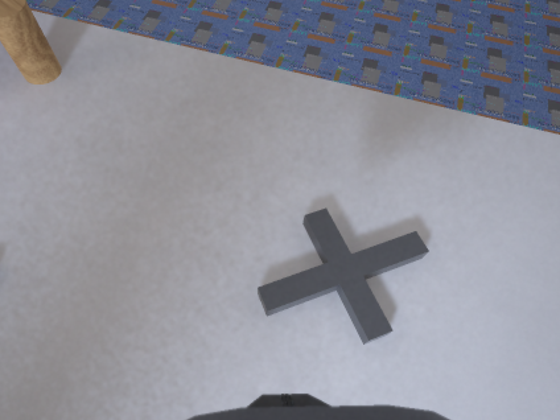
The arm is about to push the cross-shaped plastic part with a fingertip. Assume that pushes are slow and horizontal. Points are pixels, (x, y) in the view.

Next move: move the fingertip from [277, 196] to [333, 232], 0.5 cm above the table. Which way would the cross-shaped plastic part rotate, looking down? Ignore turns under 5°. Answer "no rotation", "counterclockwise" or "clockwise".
clockwise

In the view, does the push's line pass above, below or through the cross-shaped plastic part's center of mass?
Above it

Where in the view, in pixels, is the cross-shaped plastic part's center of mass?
[343, 272]

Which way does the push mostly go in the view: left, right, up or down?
right
